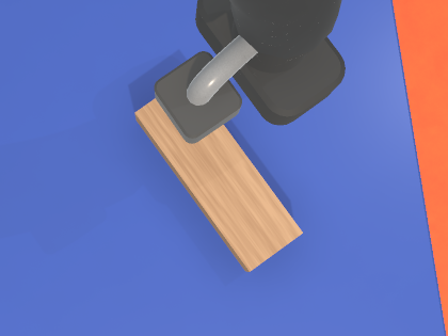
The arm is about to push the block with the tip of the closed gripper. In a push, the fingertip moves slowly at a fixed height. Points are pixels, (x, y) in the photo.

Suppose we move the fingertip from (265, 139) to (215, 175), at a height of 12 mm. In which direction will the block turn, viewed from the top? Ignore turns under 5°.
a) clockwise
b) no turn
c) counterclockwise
b
